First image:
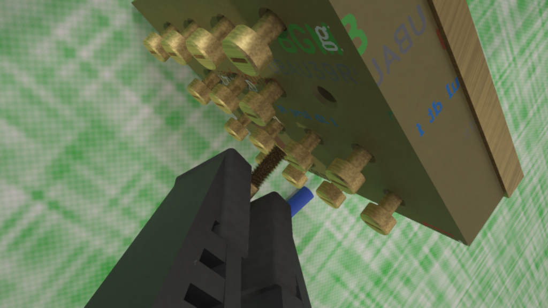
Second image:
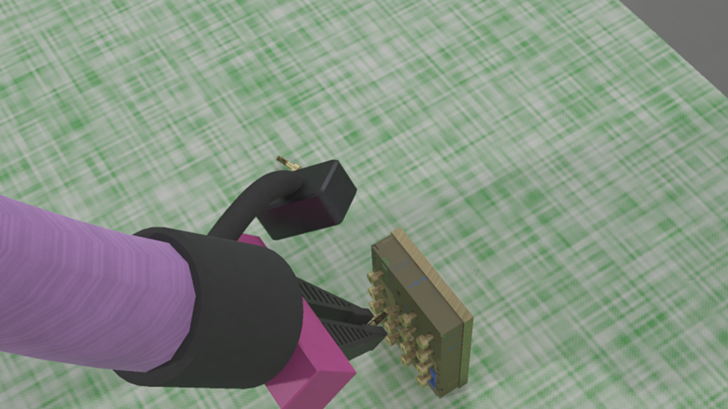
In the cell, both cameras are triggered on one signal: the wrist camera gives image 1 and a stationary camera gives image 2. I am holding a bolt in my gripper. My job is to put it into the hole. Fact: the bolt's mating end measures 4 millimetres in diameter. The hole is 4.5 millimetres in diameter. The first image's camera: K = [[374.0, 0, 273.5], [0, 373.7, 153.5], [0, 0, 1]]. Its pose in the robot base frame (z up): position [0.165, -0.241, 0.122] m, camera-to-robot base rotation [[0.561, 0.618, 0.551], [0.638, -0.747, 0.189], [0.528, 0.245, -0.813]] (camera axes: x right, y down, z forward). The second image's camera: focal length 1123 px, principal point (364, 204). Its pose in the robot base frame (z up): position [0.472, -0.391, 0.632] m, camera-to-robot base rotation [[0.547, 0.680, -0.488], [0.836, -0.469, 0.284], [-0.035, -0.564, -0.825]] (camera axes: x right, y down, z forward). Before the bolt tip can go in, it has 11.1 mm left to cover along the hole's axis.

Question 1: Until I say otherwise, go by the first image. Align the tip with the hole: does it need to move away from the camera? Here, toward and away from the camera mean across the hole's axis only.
No

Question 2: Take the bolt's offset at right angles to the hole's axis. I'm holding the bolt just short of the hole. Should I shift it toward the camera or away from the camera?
I should shift it toward the camera.

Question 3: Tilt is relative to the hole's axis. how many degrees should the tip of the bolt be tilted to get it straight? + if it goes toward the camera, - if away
-10°

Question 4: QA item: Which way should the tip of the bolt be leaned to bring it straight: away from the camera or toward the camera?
The tip should be leaned 10° away from the camera.

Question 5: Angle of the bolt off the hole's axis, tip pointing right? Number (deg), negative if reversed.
1

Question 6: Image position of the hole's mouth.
(324, 97)

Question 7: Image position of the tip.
(282, 149)

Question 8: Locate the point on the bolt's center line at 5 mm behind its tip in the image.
(265, 167)

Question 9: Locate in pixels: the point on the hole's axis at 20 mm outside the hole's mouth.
(254, 179)

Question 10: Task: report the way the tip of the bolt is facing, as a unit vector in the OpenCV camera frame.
[0.66, -0.75, 0.02]

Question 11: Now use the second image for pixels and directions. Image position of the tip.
(386, 313)

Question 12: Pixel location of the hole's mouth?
(398, 293)

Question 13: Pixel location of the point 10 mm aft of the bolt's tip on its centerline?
(373, 324)

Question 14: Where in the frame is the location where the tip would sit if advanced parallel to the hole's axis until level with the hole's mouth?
(402, 303)

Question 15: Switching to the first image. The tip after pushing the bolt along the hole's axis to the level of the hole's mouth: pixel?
(316, 108)

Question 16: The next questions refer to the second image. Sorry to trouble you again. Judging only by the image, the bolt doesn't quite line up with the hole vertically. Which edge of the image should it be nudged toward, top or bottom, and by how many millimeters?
Top, 6.4 mm

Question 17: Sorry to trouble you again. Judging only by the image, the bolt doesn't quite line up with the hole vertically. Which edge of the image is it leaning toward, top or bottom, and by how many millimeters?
Bottom, 6.4 mm
